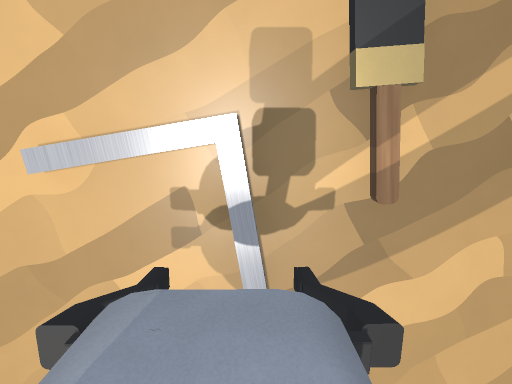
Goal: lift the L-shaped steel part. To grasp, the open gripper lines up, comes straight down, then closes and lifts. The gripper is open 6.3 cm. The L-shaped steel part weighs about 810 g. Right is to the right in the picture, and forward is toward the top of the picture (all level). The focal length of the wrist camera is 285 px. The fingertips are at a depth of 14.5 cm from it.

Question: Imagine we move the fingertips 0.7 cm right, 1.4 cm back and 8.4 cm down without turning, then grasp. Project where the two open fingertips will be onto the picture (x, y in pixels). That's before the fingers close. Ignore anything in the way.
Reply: (208, 242) and (286, 242)

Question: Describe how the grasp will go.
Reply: It swings in the fingers, since they grip too far from its center of mass.
